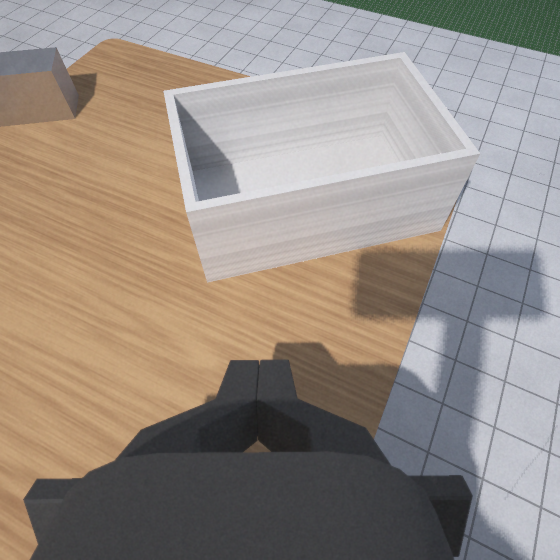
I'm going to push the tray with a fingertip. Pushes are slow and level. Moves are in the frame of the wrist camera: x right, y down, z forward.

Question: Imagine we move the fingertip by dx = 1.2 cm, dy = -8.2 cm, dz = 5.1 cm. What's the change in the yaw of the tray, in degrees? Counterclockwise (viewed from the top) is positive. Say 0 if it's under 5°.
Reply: -15

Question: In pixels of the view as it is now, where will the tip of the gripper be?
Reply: (293, 164)

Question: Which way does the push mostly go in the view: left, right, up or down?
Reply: up

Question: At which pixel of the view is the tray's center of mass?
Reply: (308, 172)

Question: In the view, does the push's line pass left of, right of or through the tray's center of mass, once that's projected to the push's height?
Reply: Left of it
